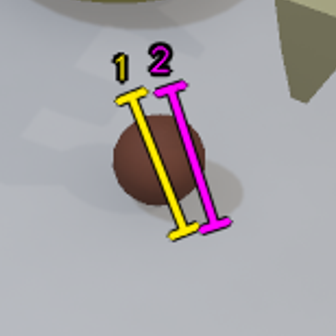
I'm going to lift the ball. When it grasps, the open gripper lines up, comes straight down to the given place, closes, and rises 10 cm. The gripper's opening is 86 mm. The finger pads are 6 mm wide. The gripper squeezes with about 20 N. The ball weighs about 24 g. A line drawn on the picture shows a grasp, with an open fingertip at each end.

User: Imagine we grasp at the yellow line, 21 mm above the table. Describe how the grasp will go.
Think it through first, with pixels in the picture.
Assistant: Open fingertips: (131, 96) and (184, 231)
Way in: clear.
The fingers overlap it by 21 mm from their tips.
Width at the pads: 41 mm
Once gripped, the pads press on it head-on.
Weight: about 24 g
Center of mass: (158, 160), 1 mm horizontally from the middle of where it's gripped
The pads can hold that.
Answer: It's held firmly, and lifts cleanly.
